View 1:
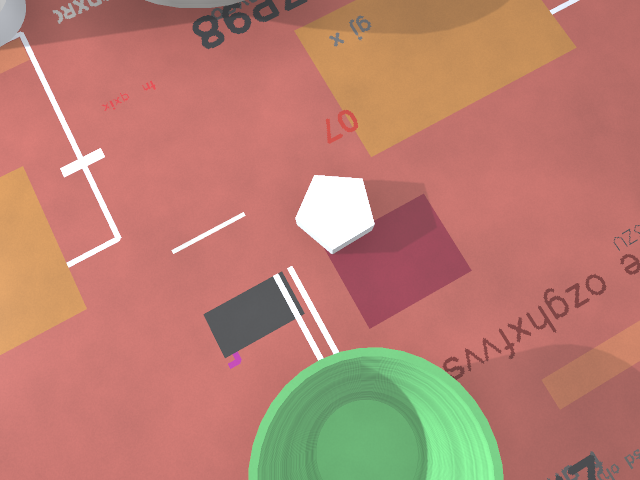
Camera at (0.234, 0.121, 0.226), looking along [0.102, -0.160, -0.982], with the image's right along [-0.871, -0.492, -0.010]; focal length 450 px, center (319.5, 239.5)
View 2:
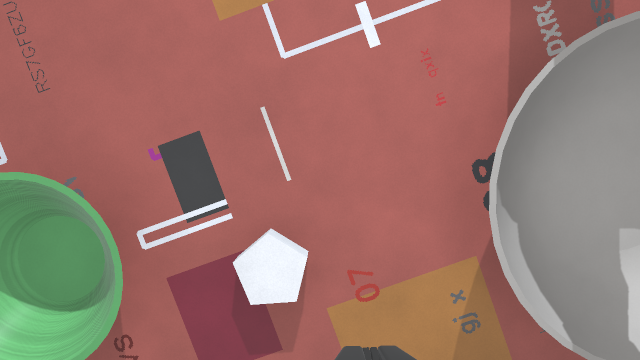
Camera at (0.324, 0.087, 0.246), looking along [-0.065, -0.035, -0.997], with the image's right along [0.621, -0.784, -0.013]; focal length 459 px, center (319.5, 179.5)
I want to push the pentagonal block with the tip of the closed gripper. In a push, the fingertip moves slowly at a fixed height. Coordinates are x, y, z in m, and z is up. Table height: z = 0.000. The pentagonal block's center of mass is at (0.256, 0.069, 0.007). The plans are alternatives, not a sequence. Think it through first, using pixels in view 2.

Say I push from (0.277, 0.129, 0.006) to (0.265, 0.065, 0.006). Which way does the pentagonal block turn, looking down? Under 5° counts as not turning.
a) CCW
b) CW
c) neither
Center of mass: (272, 268)
Path: (206, 166) to (288, 260)
Looking along the push, its line passes 0.009 m left of the center of mass.
Pushing on the left turns it clockwise.
Answer: b

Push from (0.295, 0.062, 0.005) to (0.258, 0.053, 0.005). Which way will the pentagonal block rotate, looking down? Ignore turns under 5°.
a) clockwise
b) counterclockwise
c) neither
Center of mass: (272, 268)
Path: (328, 218) to (297, 282)
Looking along the push, its line passes 0.016 m left of the center of mass.
Pushing on the left turns it clockwise.
Answer: a
